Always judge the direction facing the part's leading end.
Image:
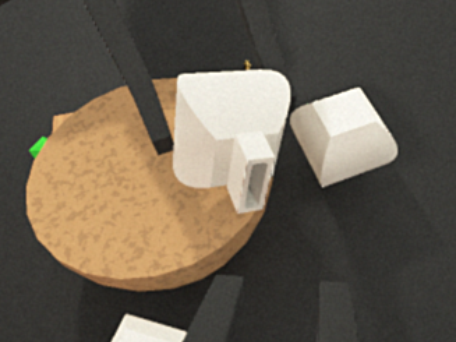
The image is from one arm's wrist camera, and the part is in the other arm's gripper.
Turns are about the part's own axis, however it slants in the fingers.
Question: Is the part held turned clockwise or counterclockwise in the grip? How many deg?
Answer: 16.7° clockwise
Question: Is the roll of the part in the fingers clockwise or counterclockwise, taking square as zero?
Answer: clockwise
